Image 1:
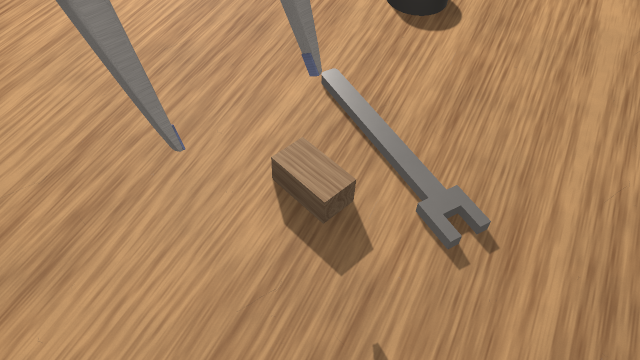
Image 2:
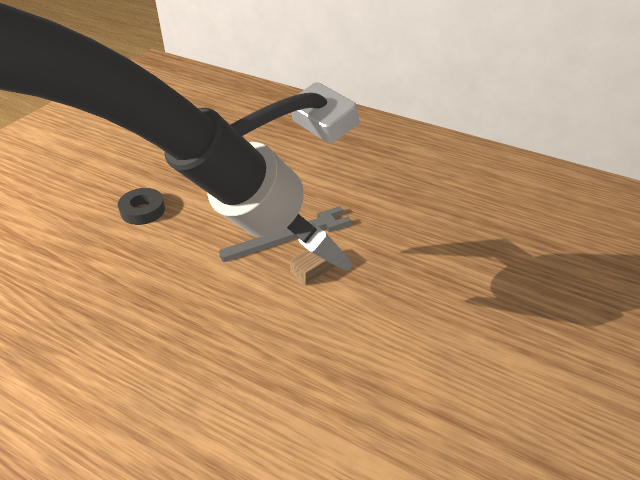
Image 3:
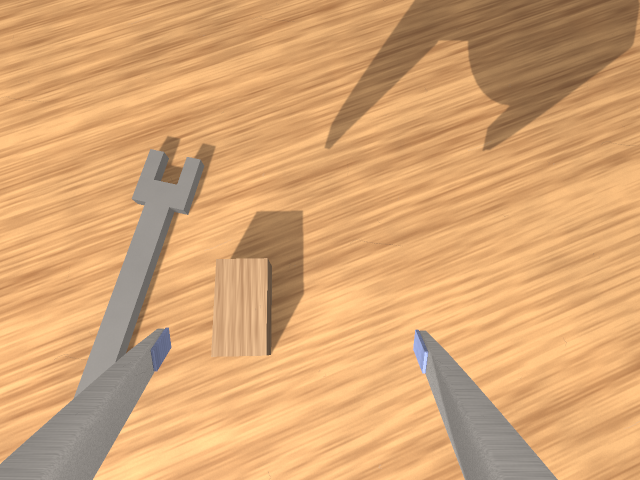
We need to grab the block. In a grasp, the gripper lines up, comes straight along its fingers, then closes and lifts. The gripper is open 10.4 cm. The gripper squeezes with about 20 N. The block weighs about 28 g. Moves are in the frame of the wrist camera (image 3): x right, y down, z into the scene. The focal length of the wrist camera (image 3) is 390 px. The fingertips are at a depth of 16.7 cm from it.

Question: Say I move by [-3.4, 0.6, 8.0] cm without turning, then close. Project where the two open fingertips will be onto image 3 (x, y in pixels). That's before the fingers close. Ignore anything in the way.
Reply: [165, 315] and [330, 316]

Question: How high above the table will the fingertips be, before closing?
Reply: 1.1 cm

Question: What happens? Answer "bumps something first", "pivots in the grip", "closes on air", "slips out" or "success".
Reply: success

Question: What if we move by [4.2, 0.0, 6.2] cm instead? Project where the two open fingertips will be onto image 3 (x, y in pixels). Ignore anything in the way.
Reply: [283, 310] and [460, 312]

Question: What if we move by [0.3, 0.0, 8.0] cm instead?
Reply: [224, 305] and [388, 307]

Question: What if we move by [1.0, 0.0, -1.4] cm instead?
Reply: [182, 346] and [447, 348]

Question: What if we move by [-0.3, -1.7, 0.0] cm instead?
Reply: [164, 296] and [407, 298]

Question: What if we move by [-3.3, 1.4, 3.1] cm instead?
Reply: [128, 349] and [334, 351]

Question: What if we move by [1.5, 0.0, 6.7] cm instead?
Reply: [238, 309] and [412, 310]

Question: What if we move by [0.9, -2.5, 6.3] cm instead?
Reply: [226, 267] and [402, 269]

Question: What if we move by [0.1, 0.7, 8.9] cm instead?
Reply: [224, 314] and [383, 316]
